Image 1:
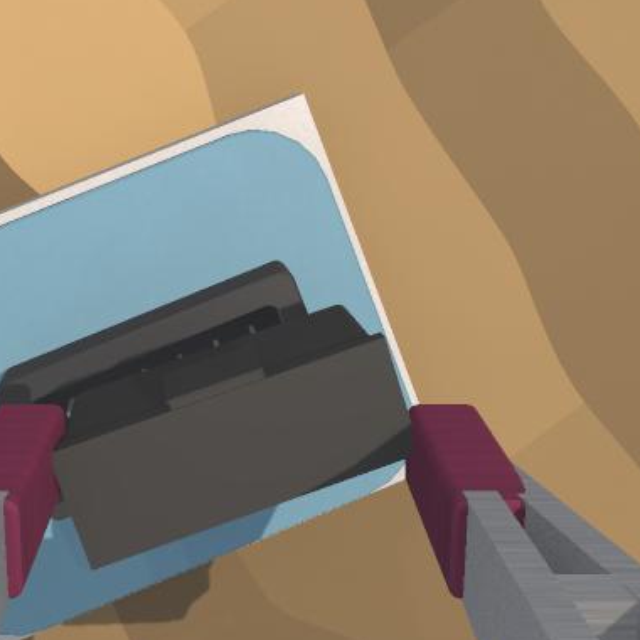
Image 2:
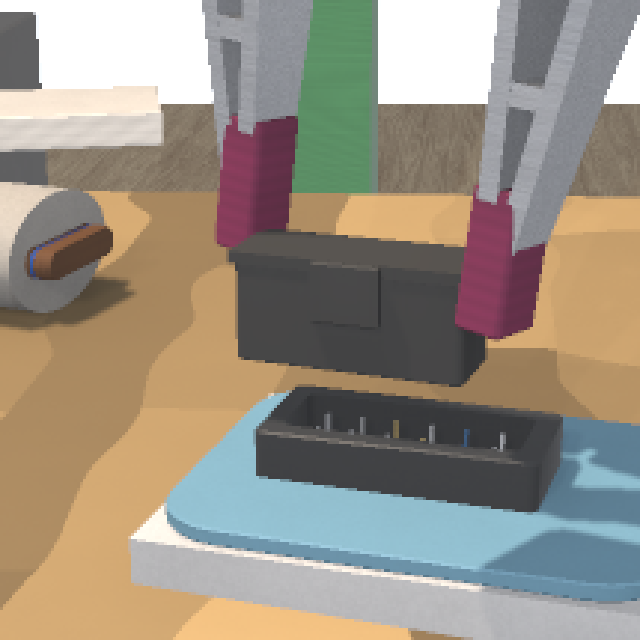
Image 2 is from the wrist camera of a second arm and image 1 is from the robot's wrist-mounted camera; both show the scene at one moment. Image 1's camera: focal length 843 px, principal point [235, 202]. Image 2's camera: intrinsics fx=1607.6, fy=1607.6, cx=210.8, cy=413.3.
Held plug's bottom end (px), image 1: [225, 396]
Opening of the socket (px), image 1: [170, 397]
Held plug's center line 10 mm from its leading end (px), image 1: [231, 424]
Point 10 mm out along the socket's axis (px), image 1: [171, 423]
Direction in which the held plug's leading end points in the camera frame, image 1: [-0.09, -0.13, 0.99]
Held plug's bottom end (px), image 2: [360, 359]
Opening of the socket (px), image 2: [409, 421]
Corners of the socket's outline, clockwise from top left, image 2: [310, 393], [537, 418], [519, 452], [281, 424]
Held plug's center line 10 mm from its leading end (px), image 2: [361, 301]
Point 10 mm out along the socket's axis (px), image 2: [410, 364]
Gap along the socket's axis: 10.4 mm
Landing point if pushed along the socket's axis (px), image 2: [360, 417]
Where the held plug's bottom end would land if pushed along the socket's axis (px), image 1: [219, 371]
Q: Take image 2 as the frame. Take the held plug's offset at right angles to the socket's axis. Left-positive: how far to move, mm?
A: -8.2 mm
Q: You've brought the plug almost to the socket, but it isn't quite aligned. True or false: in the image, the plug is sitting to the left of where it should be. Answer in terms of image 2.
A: True
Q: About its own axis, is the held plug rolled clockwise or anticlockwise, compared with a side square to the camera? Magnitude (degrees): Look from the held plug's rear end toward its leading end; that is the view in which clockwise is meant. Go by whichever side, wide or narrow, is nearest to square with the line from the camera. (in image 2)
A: 19.6° clockwise
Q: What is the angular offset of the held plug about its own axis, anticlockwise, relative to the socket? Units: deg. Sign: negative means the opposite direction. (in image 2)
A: -3.3
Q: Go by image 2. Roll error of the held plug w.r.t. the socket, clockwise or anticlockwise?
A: Clockwise
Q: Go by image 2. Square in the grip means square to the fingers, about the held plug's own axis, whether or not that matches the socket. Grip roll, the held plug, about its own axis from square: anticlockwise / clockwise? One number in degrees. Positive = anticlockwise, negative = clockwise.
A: 18.1
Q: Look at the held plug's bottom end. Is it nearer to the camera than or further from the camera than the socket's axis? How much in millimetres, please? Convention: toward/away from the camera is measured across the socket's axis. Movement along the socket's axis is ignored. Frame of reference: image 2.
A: 1.3 mm further
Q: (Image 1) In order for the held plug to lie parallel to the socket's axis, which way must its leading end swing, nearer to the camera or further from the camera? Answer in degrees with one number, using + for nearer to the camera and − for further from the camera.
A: 0.0
